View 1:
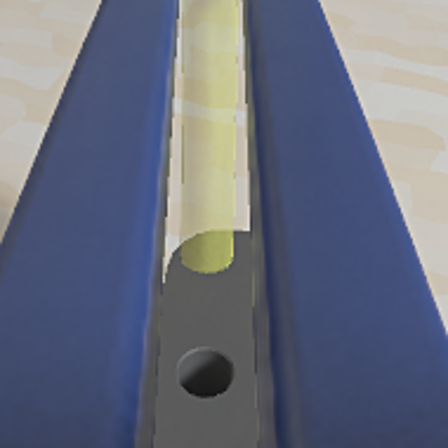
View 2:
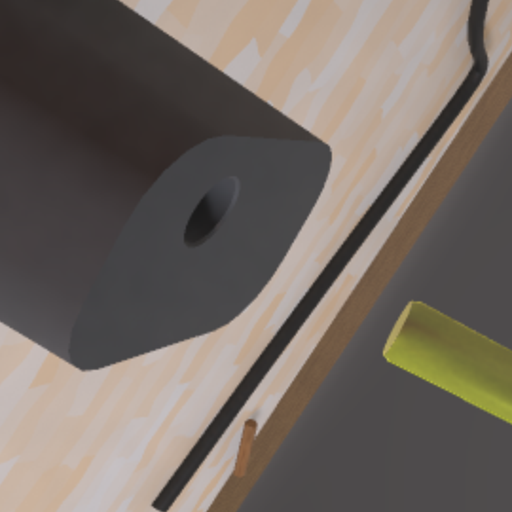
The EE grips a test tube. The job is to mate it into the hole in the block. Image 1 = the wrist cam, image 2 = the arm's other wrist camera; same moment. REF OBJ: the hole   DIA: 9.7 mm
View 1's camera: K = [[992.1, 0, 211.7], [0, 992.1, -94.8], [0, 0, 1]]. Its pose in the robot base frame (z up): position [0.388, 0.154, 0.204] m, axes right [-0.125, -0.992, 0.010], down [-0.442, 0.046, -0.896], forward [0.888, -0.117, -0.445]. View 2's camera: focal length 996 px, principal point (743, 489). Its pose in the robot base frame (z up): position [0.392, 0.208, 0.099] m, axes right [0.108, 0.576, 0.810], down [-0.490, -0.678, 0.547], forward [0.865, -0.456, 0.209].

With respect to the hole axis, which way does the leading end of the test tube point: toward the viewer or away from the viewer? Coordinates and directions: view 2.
toward
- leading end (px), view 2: (397, 327)
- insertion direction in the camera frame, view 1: [-0.01, 0.90, 0.44]
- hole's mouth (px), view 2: (212, 212)
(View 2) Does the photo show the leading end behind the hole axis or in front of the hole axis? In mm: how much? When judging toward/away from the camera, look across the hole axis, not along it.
behind, 1.5 mm
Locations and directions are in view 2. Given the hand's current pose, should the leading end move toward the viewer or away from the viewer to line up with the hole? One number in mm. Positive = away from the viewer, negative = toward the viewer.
-1.5
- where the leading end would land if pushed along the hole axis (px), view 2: (219, 210)
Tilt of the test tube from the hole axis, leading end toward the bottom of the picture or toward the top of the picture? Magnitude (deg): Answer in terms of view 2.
down, 6.3°
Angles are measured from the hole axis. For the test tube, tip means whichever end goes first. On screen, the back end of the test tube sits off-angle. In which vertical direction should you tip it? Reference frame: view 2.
Down
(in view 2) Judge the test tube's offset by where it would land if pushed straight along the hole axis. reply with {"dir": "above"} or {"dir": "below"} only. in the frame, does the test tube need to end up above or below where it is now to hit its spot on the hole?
{"dir": "below"}
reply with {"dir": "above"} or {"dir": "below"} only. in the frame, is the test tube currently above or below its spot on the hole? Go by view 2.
{"dir": "above"}
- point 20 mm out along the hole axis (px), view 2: (358, 308)
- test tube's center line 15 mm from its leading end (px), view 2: (501, 382)
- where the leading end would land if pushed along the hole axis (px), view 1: (205, 364)
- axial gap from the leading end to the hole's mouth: 24.9 mm
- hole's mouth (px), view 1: (205, 371)
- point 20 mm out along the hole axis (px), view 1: (206, 289)
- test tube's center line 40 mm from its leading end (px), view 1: (210, 27)
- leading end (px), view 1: (206, 260)
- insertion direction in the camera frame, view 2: [-0.81, -0.55, -0.21]
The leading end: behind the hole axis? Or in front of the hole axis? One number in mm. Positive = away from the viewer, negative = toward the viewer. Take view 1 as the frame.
1.6
